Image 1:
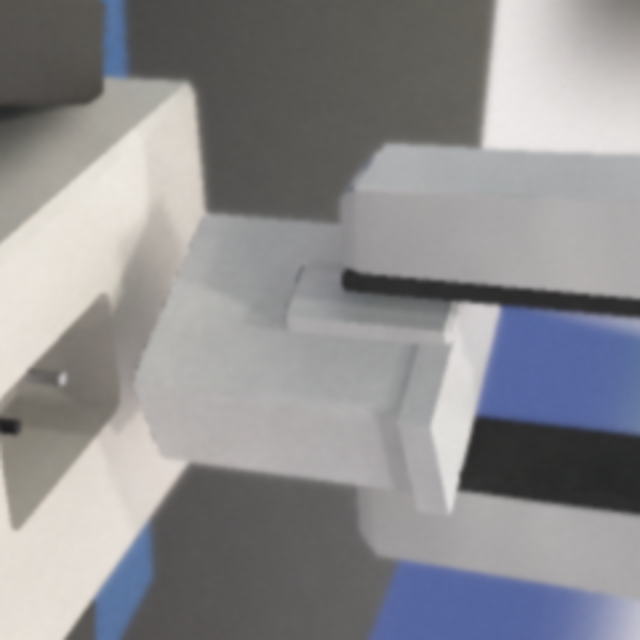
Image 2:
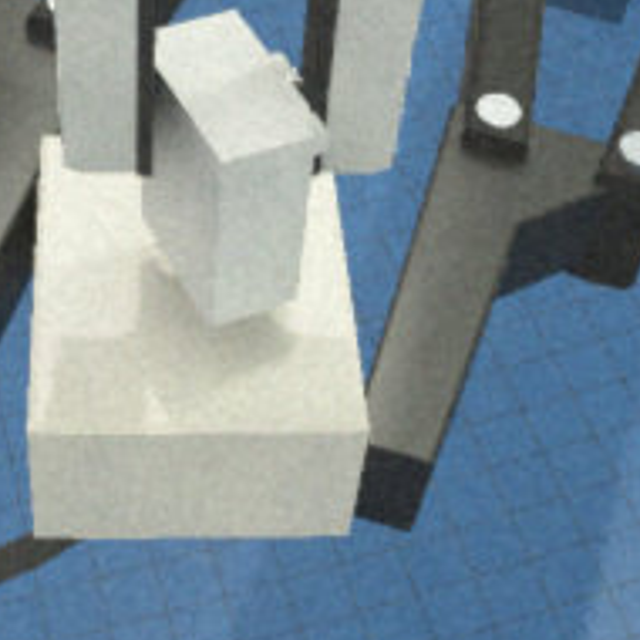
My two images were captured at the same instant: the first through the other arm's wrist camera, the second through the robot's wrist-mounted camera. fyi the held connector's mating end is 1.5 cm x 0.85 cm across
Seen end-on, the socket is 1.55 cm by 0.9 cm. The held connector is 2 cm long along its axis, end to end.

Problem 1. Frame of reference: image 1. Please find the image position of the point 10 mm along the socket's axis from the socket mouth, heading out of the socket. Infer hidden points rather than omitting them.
[211, 424]
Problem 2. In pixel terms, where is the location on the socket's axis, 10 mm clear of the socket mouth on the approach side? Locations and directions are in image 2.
[209, 132]
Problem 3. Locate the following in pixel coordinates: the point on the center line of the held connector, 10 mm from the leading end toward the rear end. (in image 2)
[223, 171]
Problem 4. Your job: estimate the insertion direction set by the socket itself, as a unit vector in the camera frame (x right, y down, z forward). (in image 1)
[-0.94, -0.05, 0.33]
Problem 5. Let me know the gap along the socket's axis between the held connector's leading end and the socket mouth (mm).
4.1
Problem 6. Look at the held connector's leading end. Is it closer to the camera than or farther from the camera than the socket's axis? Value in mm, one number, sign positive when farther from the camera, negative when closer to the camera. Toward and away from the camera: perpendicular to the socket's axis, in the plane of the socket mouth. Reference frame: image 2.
-9.5
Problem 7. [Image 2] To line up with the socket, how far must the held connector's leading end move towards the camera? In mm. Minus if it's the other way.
-9.5
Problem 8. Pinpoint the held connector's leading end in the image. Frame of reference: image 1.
[181, 332]
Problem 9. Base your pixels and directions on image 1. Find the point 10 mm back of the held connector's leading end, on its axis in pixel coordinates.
[324, 348]
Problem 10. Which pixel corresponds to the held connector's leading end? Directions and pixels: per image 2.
[217, 256]
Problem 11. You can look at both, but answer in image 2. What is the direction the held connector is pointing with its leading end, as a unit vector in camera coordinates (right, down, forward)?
[0.00, 0.72, 0.69]
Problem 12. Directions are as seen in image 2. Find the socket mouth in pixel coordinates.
[205, 213]
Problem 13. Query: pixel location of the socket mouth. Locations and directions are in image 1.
[62, 405]
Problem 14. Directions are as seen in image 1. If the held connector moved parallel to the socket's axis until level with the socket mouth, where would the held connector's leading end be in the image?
[125, 326]
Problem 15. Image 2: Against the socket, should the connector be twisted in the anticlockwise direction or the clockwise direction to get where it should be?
clockwise
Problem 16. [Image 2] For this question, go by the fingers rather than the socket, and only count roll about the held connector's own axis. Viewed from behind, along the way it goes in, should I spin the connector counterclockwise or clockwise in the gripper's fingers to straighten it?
clockwise
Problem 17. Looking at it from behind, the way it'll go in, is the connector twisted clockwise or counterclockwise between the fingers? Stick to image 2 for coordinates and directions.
counterclockwise
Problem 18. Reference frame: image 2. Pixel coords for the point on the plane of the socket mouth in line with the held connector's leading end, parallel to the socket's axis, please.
[215, 289]
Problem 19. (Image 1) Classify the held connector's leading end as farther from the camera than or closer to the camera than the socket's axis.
Farther
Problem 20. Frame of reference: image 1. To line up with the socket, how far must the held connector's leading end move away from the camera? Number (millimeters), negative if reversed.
-7.9
